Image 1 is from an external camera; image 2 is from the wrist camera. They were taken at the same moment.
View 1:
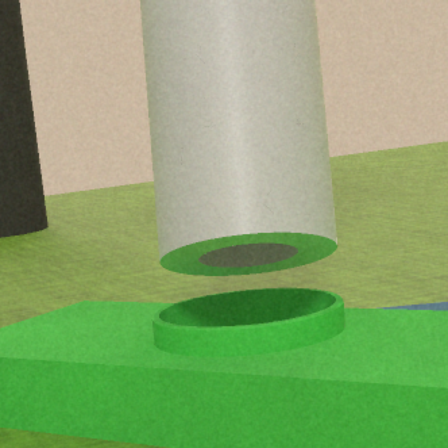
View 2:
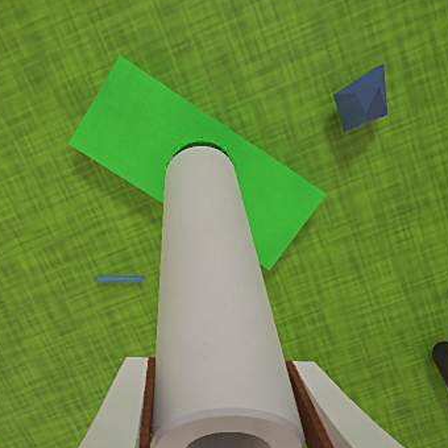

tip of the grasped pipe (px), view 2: [200, 177]
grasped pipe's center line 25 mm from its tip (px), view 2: [202, 205]
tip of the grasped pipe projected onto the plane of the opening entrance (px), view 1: [252, 306]
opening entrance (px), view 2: [201, 175]
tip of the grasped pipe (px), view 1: [248, 255]
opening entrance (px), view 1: [246, 306]
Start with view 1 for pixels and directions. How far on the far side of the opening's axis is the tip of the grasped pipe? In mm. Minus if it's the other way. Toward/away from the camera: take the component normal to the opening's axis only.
-0.1
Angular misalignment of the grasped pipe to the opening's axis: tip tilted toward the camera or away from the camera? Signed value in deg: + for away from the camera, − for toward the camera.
-21
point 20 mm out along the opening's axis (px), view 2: [203, 181]
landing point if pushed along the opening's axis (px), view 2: [198, 175]
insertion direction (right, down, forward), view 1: [0.11, 0.96, 0.27]
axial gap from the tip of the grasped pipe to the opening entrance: 10.3 mm
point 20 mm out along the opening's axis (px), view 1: [238, 207]
